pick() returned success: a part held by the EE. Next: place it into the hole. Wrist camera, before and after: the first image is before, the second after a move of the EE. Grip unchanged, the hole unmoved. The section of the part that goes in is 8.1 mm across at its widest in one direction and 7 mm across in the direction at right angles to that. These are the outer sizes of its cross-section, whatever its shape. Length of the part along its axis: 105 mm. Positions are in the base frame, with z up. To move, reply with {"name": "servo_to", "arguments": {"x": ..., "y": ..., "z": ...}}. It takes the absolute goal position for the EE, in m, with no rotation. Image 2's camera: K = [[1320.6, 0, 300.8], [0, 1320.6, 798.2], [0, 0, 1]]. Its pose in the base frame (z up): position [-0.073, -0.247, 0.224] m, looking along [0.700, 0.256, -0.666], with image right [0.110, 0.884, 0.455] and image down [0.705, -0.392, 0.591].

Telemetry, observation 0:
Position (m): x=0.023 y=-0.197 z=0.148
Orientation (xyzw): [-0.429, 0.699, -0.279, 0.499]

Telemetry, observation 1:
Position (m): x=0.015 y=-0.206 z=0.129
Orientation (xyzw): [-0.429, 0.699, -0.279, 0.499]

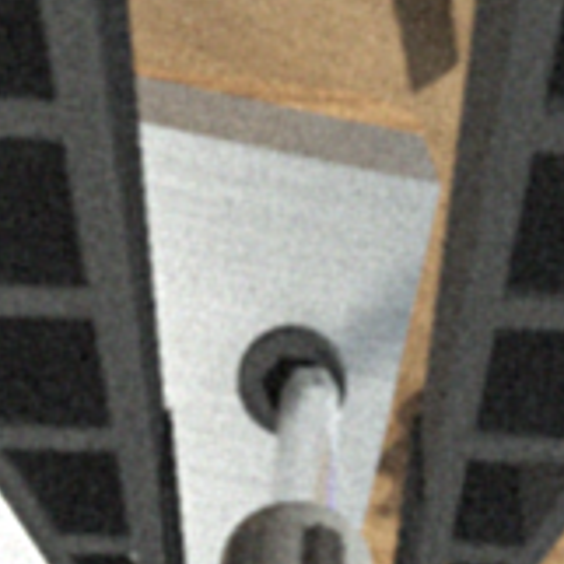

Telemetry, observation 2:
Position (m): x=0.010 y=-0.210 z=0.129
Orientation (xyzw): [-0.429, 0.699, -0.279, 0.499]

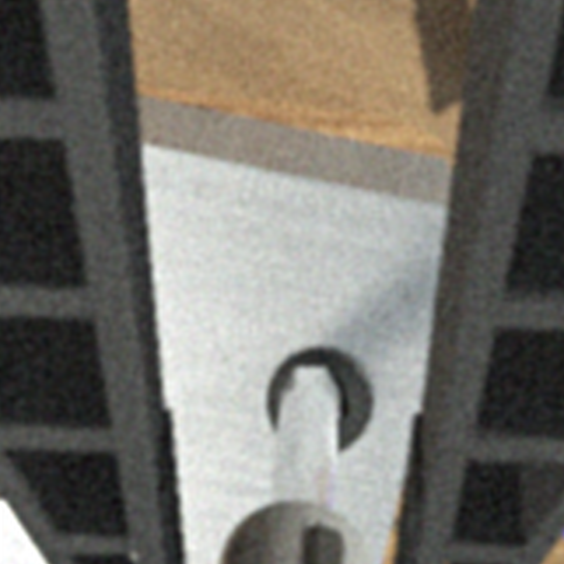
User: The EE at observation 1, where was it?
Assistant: x=0.015 y=-0.206 z=0.129
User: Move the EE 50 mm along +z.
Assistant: {"name": "servo_to", "arguments": {"x": 0.010, "y": -0.210, "z": 0.179}}
